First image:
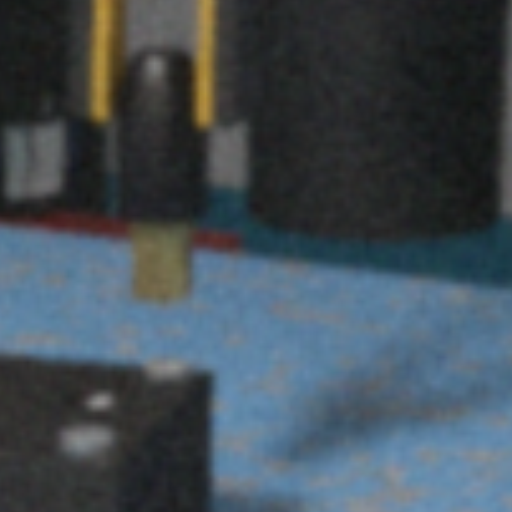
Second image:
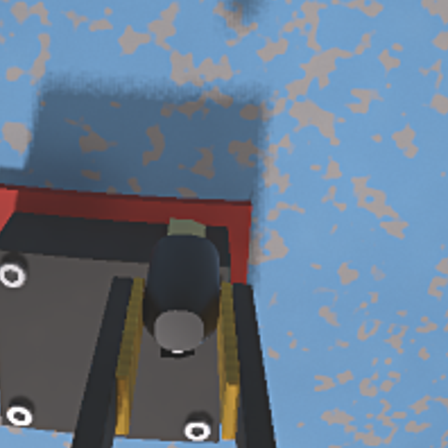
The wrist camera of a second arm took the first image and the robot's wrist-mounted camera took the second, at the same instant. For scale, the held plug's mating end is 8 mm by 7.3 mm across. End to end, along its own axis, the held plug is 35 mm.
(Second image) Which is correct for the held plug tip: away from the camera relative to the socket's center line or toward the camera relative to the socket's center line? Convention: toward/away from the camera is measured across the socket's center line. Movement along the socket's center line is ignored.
Toward
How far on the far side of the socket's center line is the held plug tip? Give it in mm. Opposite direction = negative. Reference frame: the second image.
-31.2
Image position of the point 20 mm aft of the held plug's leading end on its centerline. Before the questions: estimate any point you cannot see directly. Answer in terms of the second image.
(182,284)
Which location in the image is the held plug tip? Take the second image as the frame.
(187,236)
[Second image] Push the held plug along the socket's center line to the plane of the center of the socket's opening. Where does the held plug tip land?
(187,222)
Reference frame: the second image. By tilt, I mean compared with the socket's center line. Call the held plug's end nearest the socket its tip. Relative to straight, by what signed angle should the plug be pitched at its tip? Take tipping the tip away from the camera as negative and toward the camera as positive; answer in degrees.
-4°
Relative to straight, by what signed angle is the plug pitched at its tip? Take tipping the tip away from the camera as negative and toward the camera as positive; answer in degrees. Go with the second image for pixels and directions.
+4°
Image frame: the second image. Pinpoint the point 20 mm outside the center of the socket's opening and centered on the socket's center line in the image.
(175,391)
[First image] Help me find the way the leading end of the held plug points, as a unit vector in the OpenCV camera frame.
[0.02, 0.97, 0.25]
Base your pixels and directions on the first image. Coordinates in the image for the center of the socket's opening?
(98,397)
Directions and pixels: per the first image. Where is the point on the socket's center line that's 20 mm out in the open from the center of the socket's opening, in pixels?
(101,249)
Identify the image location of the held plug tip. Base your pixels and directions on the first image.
(164,296)
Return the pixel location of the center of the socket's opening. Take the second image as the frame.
(178,343)
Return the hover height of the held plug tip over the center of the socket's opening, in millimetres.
7.7 mm
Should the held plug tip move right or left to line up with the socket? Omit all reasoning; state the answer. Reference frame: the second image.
Left
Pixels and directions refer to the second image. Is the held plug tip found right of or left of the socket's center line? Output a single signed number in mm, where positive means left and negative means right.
-0.8
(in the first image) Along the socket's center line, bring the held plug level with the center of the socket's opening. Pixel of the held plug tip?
(163,348)
